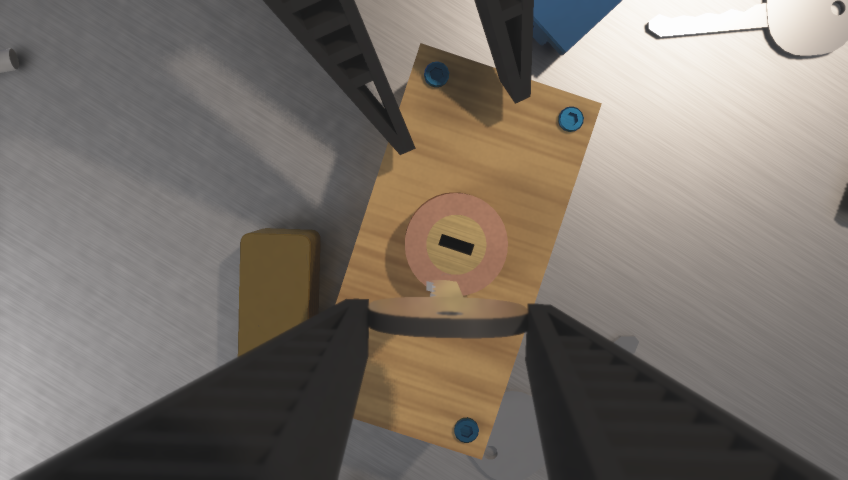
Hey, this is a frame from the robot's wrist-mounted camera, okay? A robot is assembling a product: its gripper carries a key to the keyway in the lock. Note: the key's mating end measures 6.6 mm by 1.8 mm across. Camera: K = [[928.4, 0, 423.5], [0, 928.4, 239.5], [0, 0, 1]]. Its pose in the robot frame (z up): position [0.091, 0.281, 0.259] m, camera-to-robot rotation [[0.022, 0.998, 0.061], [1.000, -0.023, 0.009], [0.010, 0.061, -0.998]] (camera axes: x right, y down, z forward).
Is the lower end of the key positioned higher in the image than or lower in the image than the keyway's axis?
lower
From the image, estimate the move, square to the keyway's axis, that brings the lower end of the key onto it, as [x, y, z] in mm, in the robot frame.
[-7.5, 3.8, 0.0]
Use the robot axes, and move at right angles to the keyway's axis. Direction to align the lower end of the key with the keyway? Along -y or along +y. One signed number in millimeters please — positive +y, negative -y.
4
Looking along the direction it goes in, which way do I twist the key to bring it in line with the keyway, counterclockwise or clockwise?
Twist it 17° clockwise.
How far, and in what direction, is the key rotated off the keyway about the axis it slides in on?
17 degrees counterclockwise
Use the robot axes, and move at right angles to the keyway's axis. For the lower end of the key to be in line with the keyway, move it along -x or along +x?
-x
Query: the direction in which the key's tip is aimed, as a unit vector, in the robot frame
[0.00, 0.00, -1.00]
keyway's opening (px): (456, 244)
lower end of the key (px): (439, 284)
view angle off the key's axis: 6 degrees
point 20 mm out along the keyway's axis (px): (461, 251)
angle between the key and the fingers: 8 degrees
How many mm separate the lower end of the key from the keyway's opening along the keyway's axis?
Can't tell exactly when looking along the axis: about 0 to 15 mm. A look from the side would help.
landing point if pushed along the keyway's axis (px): (438, 280)
